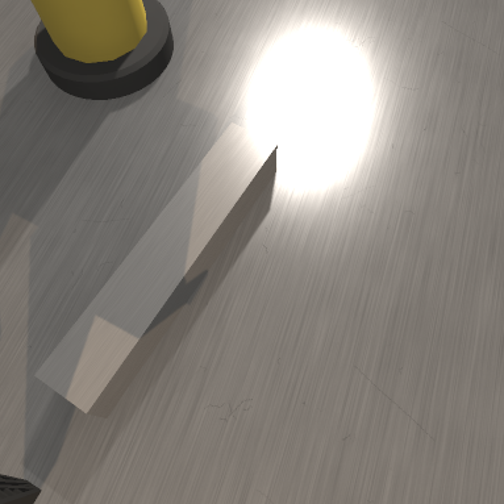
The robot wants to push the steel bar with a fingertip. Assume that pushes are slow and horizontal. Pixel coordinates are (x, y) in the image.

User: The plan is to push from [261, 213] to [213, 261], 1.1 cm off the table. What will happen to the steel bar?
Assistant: It slides along with almost no turn.
